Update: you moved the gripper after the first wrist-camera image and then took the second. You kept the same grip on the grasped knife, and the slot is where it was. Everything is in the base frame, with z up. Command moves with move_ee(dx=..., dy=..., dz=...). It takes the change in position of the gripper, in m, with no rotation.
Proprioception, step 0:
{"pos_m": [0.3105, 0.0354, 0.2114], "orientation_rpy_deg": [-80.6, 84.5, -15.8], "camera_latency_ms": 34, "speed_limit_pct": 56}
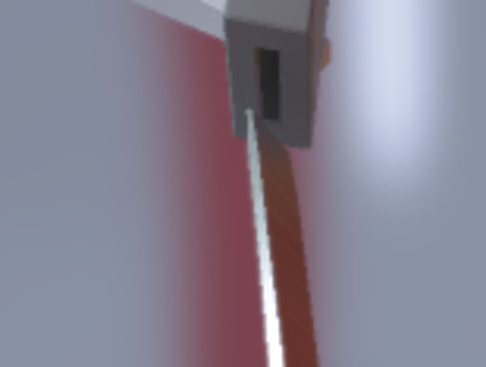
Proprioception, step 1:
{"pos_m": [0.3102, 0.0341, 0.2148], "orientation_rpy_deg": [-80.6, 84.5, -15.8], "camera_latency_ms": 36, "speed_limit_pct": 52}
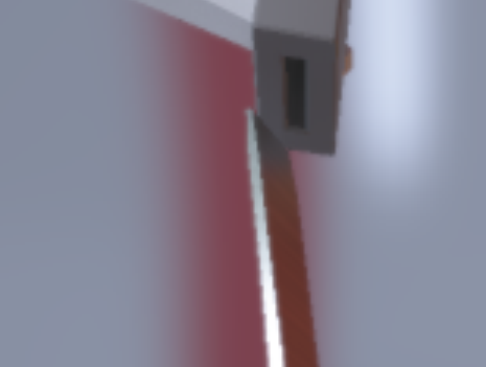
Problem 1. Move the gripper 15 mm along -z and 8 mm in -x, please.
move_ee(dx=-0.0080, dy=0.0000, dz=-0.0150)
